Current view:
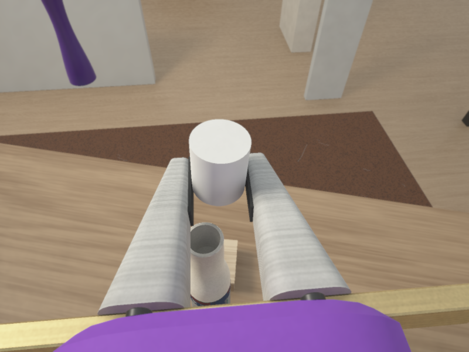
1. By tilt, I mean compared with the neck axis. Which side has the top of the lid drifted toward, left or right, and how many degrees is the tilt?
Right, 3°

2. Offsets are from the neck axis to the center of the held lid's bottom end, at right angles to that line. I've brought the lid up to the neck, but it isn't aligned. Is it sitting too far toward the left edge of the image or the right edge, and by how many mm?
The right edge, 6.3 mm

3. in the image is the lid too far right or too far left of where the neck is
too far right

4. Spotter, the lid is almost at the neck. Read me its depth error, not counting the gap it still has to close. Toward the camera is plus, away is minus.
-13.2 mm

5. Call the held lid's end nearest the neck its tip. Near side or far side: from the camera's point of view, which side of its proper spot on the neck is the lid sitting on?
Far side

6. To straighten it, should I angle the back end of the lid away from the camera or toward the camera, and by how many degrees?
Away from the camera, 2 degrees

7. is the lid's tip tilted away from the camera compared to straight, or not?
yes
